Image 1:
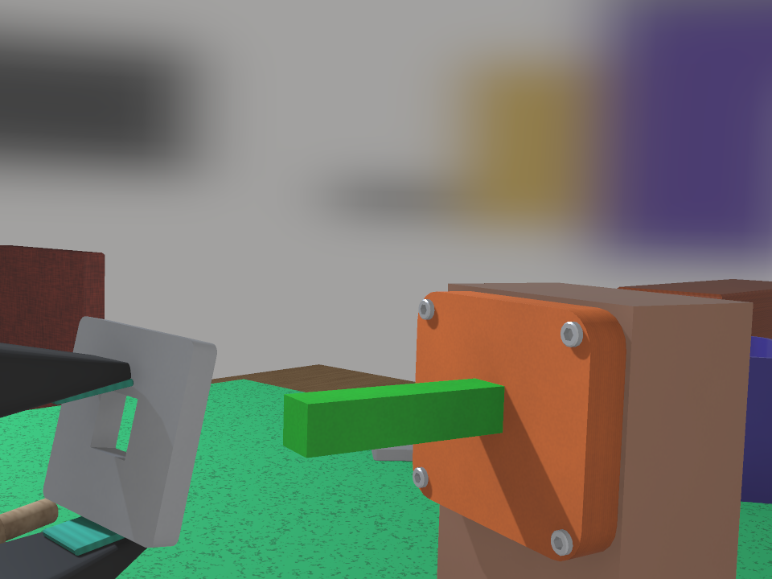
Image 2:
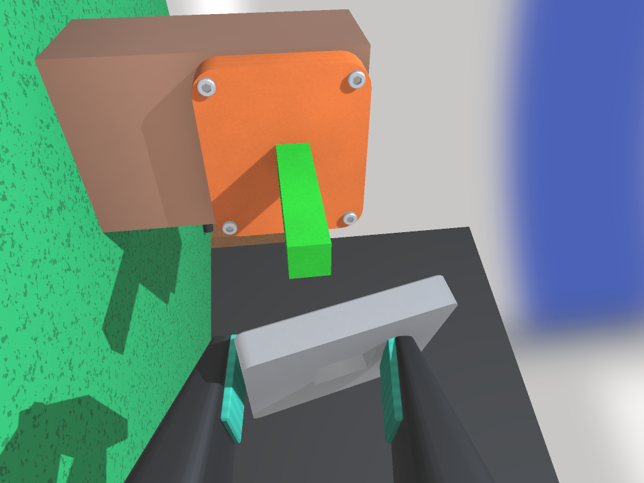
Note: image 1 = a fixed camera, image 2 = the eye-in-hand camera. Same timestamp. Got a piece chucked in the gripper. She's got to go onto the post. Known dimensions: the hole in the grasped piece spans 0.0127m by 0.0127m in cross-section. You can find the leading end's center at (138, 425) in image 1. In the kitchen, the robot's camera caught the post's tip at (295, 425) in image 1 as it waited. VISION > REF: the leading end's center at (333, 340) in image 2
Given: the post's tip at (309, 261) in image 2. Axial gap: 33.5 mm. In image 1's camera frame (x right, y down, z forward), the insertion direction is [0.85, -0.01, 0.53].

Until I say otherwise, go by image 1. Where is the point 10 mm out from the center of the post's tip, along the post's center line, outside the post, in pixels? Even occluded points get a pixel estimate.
(254, 429)
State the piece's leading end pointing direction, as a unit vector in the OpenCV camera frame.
[0.61, 0.17, 0.77]
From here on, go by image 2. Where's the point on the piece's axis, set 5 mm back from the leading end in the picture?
(341, 362)
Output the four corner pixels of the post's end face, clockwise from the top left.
(287, 247), (331, 243), (331, 275), (289, 278)
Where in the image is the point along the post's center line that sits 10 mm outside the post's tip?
(314, 287)
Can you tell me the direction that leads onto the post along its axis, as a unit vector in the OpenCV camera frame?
[-0.13, -0.65, 0.75]
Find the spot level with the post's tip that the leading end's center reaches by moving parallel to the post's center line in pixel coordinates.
(315, 240)
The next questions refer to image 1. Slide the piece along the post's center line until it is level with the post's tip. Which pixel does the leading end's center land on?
(280, 411)
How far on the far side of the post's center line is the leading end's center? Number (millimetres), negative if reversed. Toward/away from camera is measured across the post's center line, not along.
6.9
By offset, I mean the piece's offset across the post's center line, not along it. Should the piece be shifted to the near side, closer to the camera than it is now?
Yes
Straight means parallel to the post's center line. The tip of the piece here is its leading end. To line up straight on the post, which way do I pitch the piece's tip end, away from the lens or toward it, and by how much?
Toward the lens, 20.8°
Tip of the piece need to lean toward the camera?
Yes
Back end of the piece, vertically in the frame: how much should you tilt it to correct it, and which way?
7.3°, down
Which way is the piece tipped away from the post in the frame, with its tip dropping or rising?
dropping
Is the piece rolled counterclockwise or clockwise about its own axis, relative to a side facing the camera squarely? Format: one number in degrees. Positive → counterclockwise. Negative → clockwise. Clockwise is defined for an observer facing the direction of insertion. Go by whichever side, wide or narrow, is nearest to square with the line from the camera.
-9.4
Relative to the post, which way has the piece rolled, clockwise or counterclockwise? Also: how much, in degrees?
0.0°
